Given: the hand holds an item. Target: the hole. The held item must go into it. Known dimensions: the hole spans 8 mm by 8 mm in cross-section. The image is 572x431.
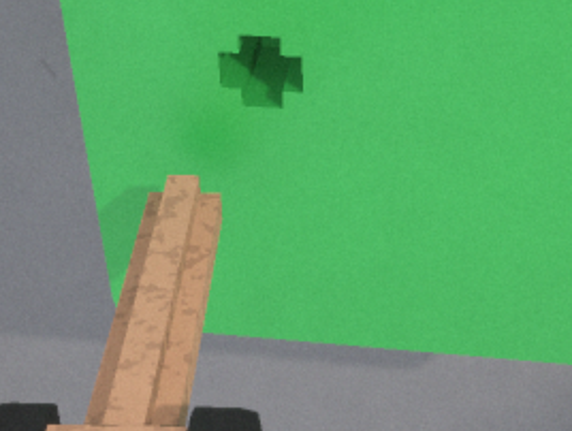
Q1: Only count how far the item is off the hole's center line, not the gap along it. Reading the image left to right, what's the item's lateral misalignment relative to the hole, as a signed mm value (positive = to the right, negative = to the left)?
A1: -2.7 mm

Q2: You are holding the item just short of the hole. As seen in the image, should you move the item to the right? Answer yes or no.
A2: Yes

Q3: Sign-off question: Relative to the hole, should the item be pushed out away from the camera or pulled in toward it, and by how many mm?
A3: In toward the camera, 14.2 mm

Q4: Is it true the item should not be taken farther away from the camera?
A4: Yes

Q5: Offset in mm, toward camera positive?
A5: -14.2 mm

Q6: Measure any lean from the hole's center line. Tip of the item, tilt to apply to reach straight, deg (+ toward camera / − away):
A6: 6.4°

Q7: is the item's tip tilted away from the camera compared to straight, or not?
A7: yes

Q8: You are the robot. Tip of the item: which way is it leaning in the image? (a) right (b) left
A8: b

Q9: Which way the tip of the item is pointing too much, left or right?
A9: It points too much to the left.
